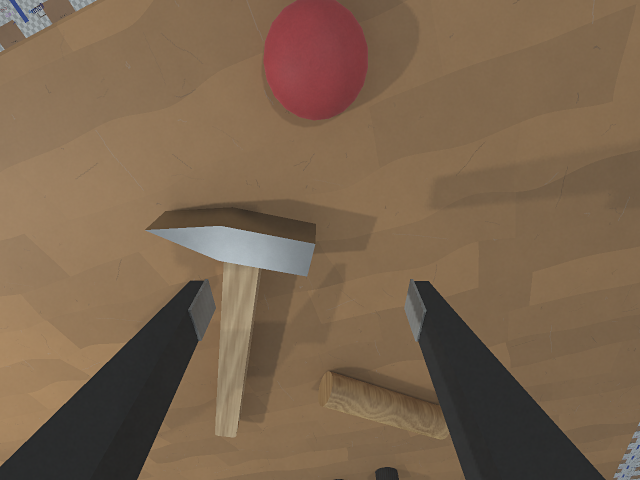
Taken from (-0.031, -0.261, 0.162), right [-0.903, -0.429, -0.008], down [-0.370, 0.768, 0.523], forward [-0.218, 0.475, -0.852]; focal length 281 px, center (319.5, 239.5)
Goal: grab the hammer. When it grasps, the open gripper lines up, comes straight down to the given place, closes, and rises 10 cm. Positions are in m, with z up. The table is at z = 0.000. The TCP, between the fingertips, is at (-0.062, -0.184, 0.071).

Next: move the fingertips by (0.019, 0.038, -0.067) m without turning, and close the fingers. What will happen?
It's held firmly, and lifts cleanly.
